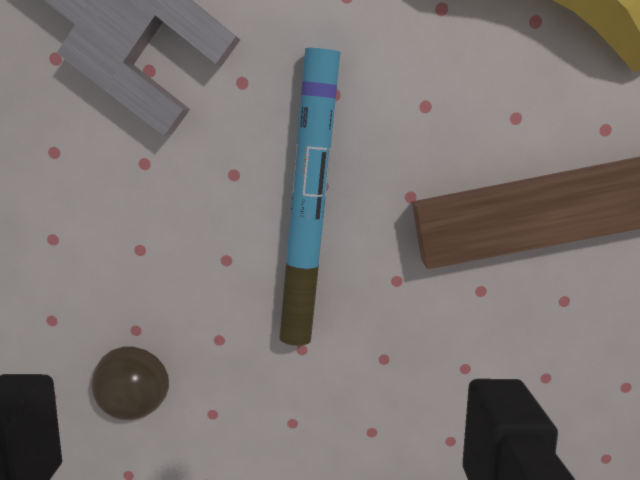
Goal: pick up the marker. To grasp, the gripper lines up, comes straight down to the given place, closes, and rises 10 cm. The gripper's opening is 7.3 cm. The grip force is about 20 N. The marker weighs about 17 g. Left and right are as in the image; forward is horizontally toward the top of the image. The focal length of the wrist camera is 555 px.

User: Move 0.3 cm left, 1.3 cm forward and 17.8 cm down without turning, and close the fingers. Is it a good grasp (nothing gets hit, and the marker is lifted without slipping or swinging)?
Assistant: Yes.
